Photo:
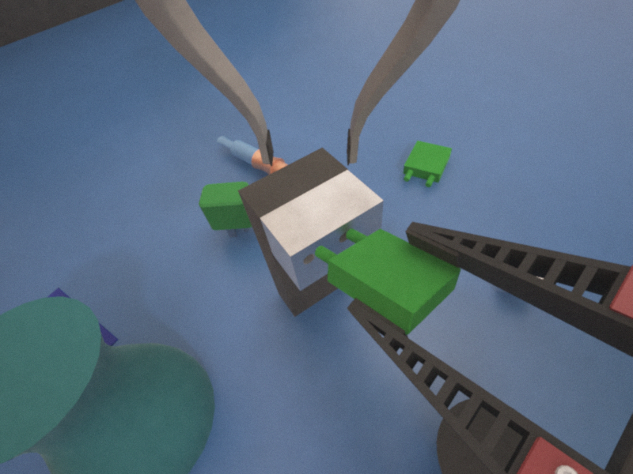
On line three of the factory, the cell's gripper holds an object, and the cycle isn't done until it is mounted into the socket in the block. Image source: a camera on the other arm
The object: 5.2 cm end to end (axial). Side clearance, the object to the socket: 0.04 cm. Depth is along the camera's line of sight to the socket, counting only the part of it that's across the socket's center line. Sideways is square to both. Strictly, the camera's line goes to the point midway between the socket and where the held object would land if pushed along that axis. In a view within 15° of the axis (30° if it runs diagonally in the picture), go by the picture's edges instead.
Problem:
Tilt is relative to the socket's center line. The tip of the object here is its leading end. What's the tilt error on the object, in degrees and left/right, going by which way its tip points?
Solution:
14° left
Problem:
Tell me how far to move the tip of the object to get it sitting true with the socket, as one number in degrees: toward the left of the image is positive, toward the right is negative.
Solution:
-14°
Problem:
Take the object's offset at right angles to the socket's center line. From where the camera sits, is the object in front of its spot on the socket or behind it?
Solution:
in front
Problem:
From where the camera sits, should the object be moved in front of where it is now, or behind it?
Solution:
behind
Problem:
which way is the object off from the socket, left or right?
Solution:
right
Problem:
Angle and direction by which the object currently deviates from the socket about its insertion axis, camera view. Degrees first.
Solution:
17° clockwise
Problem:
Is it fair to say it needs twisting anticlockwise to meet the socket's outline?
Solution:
Yes
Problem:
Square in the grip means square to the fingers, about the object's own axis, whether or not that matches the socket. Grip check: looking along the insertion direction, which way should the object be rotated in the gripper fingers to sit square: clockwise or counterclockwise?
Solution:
Counterclockwise
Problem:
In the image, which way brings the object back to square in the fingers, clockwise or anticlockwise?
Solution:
anticlockwise
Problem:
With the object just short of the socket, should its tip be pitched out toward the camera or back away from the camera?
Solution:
Out toward the camera
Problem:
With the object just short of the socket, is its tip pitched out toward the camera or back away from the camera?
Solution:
Back away from the camera
